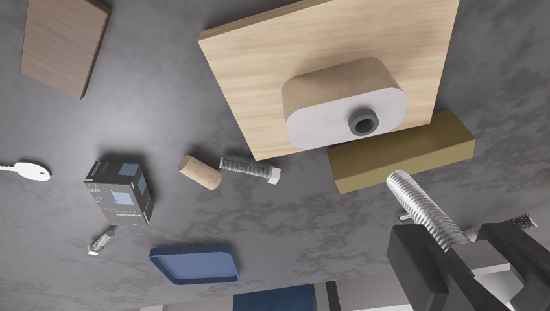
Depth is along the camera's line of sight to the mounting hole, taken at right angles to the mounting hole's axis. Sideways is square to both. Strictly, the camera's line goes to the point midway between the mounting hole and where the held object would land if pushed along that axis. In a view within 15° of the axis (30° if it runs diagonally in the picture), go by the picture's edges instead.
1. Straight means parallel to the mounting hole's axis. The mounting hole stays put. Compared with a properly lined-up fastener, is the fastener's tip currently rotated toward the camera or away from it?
The tip is rotated 20° away from the camera.

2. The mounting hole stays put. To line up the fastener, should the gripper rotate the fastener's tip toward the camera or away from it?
Rotate the tip 20° toward the camera.

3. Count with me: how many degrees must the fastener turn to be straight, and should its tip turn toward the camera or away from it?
20 degrees, toward the camera.

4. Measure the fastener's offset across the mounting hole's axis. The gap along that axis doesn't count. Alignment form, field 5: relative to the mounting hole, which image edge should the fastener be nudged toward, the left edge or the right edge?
Left edge

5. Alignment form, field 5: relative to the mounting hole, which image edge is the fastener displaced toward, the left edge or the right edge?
Right edge

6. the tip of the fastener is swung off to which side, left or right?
left

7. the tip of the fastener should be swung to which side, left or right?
right
